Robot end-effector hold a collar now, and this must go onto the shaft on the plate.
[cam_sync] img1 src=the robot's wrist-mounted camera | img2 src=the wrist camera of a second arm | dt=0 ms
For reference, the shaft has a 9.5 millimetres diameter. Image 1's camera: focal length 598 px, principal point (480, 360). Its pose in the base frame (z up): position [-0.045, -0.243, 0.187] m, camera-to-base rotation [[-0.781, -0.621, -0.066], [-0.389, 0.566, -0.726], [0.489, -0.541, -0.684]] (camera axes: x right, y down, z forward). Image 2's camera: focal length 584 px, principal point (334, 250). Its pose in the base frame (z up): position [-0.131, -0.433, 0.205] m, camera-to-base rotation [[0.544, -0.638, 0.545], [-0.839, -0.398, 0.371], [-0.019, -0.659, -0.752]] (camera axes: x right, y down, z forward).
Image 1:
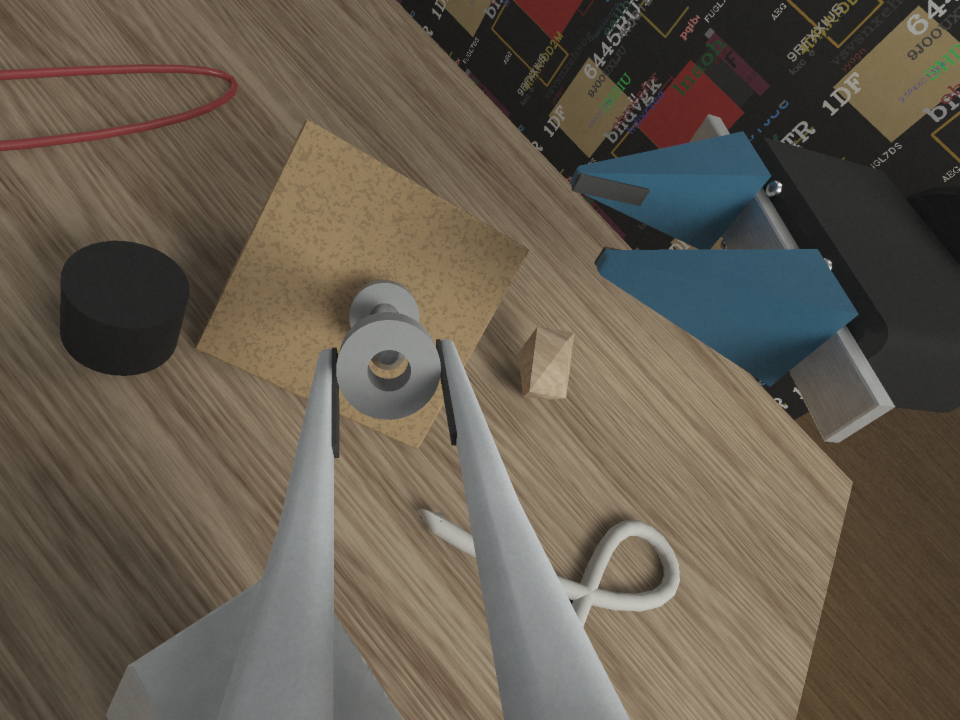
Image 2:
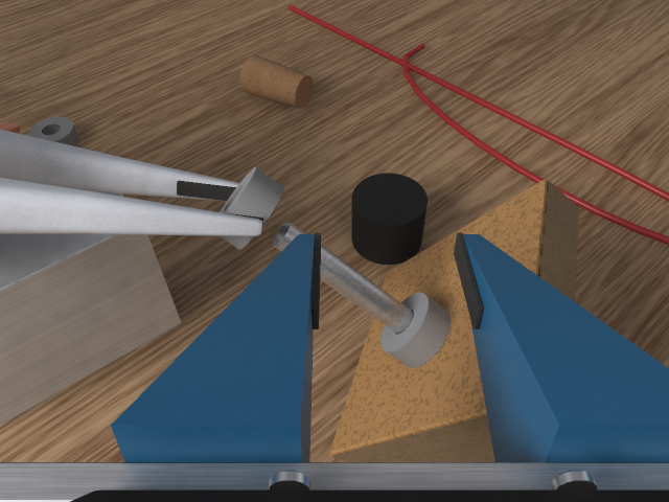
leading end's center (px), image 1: (388, 359)
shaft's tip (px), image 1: (387, 354)
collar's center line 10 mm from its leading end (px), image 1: (389, 370)
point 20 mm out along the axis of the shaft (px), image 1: (389, 374)
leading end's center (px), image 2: (261, 218)
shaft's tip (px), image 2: (277, 230)
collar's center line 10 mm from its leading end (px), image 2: (235, 200)
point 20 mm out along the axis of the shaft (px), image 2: (225, 193)
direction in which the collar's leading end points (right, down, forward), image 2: [0.78, 0.56, 0.29]
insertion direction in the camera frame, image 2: [0.77, 0.56, 0.29]
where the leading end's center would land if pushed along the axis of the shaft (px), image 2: (277, 230)
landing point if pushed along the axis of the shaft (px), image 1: (387, 353)

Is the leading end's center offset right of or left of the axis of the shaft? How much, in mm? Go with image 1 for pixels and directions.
0.0 mm

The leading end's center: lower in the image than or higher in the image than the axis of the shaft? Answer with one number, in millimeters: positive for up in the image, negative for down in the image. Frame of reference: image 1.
0.2

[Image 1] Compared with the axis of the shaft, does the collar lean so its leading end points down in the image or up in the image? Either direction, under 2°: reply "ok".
ok
